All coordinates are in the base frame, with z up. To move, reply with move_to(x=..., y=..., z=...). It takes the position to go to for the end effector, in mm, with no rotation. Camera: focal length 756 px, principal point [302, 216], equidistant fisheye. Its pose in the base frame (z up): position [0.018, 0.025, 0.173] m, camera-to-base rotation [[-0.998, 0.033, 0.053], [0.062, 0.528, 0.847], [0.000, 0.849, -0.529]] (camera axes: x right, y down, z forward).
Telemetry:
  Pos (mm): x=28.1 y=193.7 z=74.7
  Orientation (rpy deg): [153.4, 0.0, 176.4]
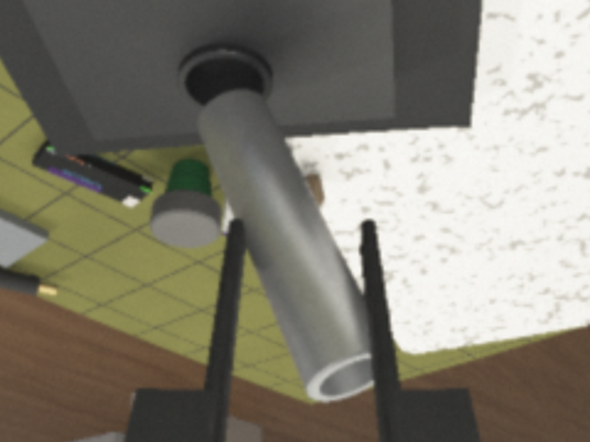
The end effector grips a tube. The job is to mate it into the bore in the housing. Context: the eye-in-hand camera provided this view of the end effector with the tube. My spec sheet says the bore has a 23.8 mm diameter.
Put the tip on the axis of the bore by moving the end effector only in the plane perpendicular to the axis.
move_to(x=30.5, y=188.7, z=74.7)

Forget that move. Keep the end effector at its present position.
move_to(x=28.1, y=193.7, z=74.7)

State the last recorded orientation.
[153.4, 0.0, 176.4]
